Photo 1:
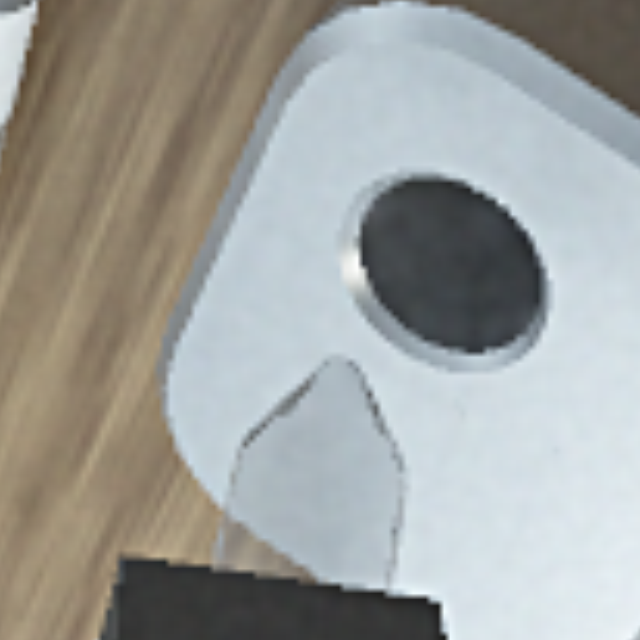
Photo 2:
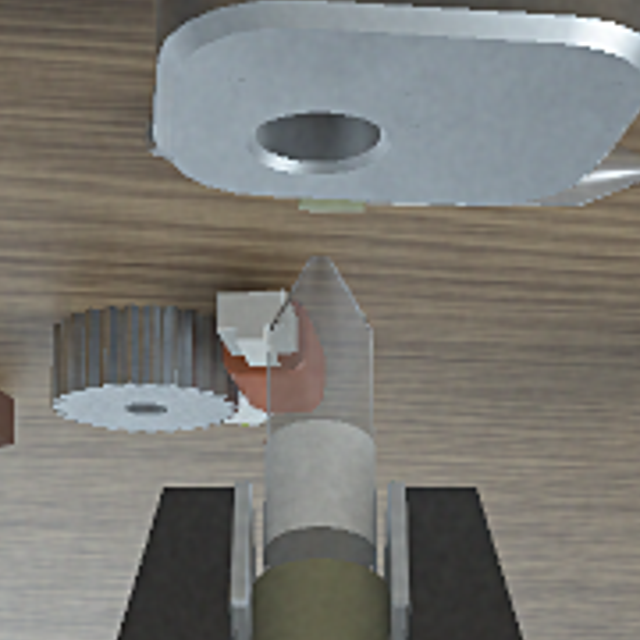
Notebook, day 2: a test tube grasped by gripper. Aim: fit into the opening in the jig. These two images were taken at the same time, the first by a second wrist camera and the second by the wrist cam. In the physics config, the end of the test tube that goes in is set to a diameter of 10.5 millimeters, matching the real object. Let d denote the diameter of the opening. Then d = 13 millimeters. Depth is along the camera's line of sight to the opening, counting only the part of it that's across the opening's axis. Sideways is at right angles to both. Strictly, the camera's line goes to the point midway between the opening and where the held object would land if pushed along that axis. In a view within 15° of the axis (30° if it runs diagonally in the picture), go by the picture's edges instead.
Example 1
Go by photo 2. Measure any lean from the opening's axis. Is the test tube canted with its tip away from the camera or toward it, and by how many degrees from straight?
Tip away from the camera, 20°

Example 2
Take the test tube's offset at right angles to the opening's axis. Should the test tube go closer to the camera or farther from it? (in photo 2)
Closer

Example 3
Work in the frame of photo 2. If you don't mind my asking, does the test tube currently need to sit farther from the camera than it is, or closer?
closer
